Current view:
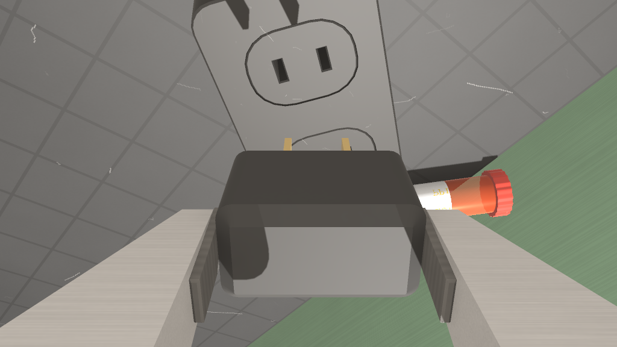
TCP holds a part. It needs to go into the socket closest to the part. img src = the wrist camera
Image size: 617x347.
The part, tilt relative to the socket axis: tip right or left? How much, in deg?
3° right
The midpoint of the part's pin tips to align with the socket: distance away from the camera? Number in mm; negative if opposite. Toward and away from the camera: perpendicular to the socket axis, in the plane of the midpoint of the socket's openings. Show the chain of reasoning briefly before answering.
Tip at (316, 150), socket at (302, 65)
Gap along the axis ≈ 37.9 mm
Pushed straight in, it lands at (300, 61)
Its miss has a component of 3.6 px toward the camera
Scale that way ≈ 3.09 px/mm
Offset = 3.6 / 3.09 = 1.2 mm
So: 1.2
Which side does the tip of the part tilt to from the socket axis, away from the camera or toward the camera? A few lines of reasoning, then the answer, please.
If it were straight, the part would be seen about 42° from end-on
It's seen about 22° from end-on
Its tail end leans 42 - 22 = 20° toward the camera, so its tip points away from the camera
So: away
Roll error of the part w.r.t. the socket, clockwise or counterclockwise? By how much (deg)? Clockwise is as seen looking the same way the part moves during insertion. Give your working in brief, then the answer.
Across its tip, its midline runs from (285, 150) to (347, 150)
Matched to the socket, that would run from (286, 157) to (347, 143)
So it's rolled about 15° clockwise
So: 15° clockwise
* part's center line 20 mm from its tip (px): (318, 189)
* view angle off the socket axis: 32°
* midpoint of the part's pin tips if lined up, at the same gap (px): (318, 153)
